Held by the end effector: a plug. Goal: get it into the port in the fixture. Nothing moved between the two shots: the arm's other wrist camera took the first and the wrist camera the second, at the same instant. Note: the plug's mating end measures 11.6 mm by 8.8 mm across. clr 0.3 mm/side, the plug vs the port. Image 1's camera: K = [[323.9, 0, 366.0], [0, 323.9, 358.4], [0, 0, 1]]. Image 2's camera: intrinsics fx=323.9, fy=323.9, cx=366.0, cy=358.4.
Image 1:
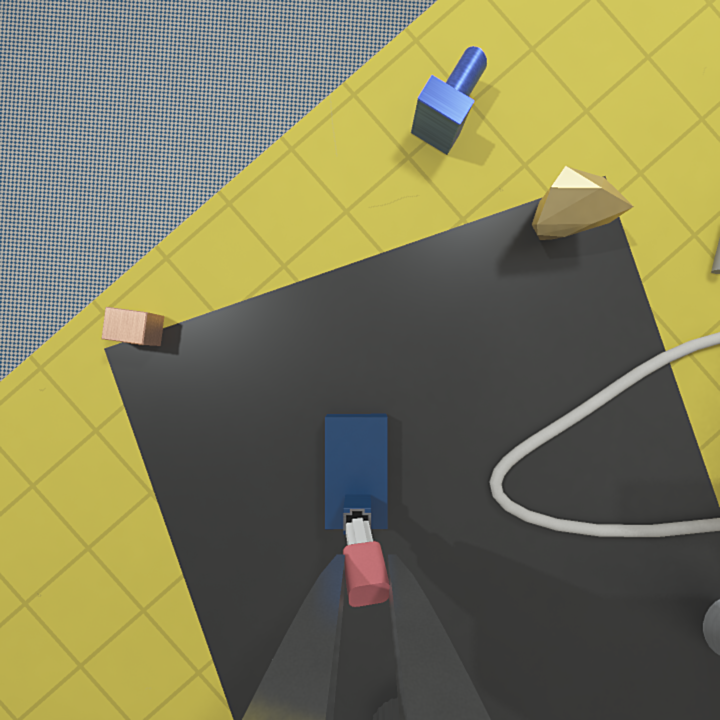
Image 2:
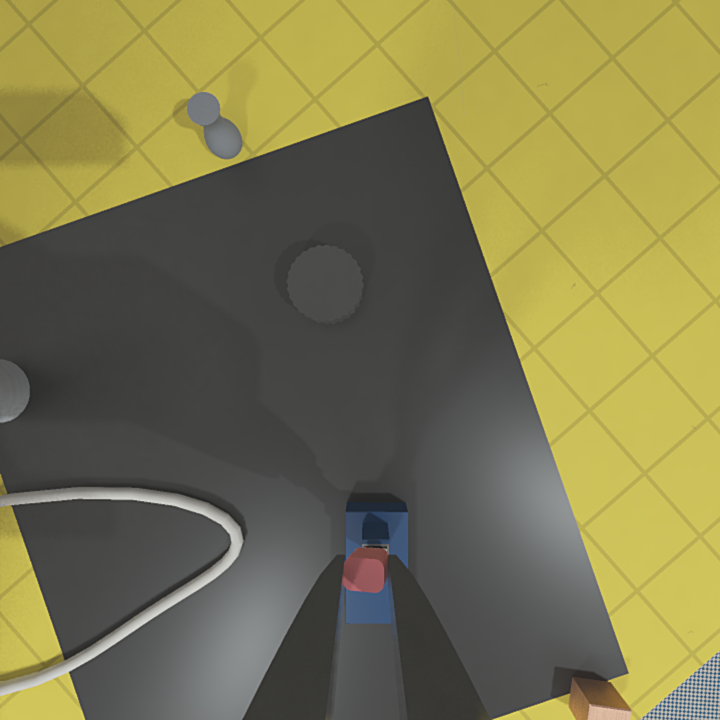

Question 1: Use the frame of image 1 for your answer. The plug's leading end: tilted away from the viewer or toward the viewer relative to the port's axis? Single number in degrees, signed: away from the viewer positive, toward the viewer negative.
-19
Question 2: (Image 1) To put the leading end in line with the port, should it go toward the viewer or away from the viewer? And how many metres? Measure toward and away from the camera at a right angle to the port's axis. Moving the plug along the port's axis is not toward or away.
0.0009 m toward
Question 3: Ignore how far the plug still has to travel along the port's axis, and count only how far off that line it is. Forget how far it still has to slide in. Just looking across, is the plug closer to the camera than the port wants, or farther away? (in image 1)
farther away
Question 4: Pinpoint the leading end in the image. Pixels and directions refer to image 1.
[357, 526]
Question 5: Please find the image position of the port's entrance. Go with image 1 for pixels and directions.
[357, 521]
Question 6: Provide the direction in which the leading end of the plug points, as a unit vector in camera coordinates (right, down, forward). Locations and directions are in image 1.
[-0.17, -0.33, 0.93]
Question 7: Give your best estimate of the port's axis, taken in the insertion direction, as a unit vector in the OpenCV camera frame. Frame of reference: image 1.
[-0.01, 0.00, 1.00]
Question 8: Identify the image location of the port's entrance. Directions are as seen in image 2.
[375, 552]
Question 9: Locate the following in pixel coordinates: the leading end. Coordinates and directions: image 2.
[375, 555]
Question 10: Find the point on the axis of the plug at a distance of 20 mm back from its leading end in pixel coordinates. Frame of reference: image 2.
[369, 565]
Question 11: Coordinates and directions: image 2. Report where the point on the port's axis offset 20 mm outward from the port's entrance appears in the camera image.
[376, 578]
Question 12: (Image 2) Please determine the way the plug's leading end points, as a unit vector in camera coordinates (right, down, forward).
[0.17, 0.33, 0.93]
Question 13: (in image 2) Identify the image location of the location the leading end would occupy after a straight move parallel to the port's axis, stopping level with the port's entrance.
[375, 551]
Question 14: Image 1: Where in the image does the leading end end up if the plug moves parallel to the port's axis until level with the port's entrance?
[357, 523]
